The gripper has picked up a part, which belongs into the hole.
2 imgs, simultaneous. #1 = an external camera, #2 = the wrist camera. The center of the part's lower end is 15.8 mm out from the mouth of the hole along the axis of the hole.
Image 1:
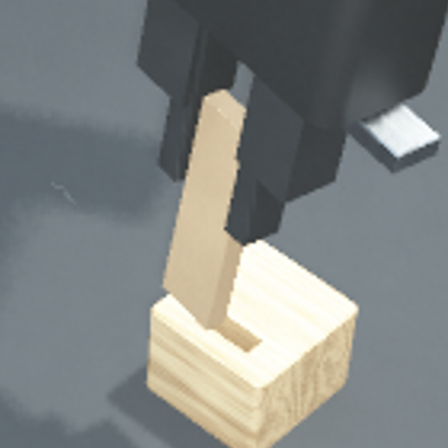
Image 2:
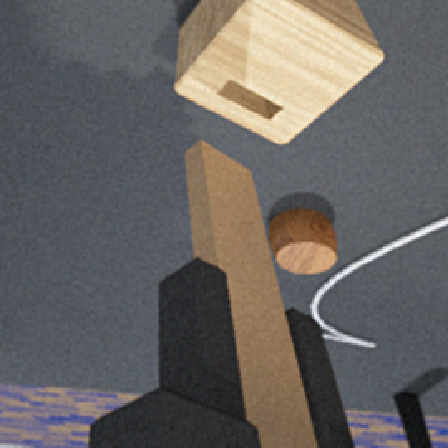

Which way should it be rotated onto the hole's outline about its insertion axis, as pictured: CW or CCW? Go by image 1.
CCW

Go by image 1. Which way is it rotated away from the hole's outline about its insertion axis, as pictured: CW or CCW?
CW

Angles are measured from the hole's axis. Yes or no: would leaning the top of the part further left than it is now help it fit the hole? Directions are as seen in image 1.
yes

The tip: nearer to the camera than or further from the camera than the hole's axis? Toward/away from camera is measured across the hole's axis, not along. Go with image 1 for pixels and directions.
nearer

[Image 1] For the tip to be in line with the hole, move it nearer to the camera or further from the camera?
further

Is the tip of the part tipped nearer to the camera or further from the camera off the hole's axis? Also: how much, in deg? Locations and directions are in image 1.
2° nearer

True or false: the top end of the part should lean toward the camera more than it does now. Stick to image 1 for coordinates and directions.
True

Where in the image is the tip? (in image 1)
[193, 304]

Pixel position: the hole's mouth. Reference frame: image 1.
[229, 329]

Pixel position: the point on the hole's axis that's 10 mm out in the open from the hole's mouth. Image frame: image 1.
[231, 303]

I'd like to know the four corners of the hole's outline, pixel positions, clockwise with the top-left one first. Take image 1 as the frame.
[194, 317], [211, 304], [263, 340], [247, 354]

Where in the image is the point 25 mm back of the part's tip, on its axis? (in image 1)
[209, 235]

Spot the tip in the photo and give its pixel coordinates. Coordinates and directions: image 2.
[218, 161]

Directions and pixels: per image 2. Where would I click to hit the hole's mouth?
[250, 100]

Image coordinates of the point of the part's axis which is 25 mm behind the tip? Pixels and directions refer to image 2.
[231, 243]

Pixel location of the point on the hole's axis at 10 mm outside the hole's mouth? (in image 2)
[253, 125]

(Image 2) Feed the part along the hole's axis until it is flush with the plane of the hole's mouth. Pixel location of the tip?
[216, 120]

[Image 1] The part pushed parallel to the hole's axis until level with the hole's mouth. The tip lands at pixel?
[189, 345]

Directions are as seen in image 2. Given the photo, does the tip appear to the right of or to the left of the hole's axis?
left

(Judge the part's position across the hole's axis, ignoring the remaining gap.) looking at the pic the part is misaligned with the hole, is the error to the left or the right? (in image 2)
to the left

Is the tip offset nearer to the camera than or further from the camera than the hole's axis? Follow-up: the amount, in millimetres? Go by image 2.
7 mm further
